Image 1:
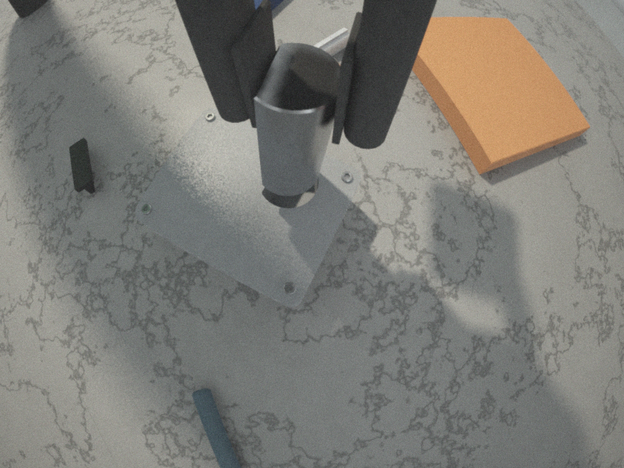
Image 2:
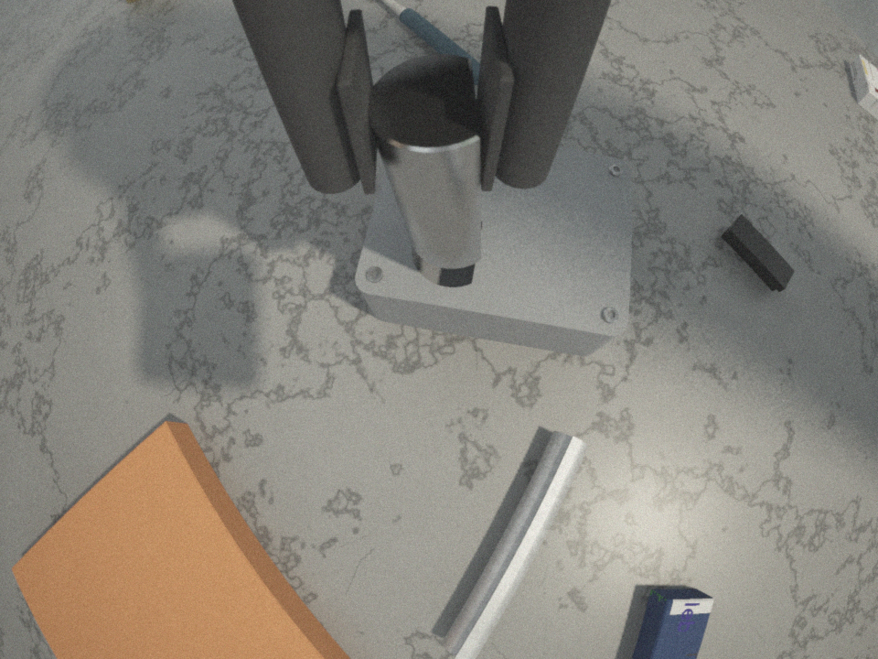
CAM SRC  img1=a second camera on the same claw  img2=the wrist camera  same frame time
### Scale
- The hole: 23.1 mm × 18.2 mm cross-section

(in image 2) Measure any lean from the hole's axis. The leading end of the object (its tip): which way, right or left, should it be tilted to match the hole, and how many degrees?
Left, 3°
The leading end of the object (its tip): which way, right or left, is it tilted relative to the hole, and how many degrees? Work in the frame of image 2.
Right, 3°
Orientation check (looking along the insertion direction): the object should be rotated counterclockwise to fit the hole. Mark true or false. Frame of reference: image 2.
False
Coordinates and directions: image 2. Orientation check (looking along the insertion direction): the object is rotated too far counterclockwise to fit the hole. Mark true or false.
True
